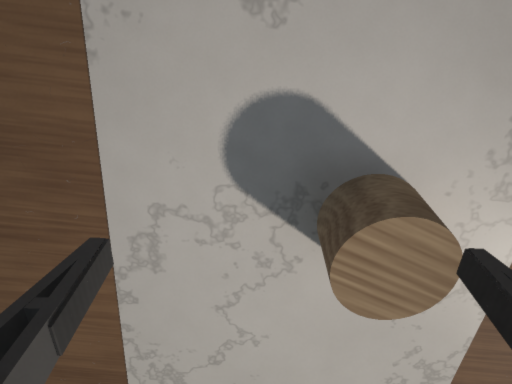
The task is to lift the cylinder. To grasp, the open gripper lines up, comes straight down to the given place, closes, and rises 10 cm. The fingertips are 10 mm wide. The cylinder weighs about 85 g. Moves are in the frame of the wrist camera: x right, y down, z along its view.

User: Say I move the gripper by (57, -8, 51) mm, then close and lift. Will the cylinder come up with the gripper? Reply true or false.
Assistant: false
